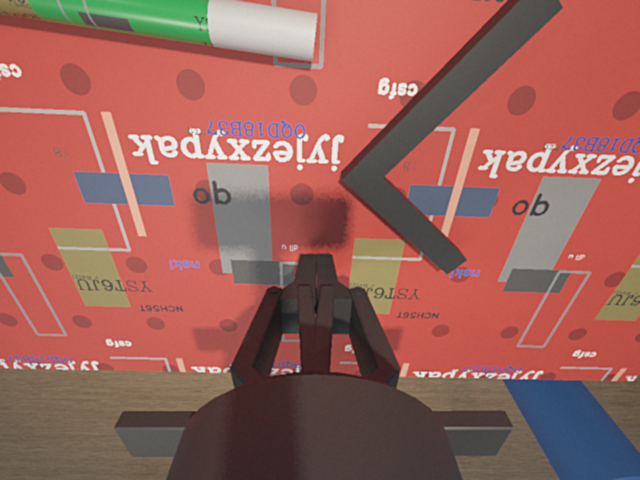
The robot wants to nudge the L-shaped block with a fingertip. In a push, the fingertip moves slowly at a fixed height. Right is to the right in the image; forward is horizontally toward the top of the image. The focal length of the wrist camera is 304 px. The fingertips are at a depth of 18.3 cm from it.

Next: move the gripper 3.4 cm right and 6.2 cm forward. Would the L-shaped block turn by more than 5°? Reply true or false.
true

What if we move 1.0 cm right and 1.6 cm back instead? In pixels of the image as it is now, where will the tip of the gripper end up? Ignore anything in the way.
[332, 291]

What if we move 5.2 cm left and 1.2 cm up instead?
[224, 284]
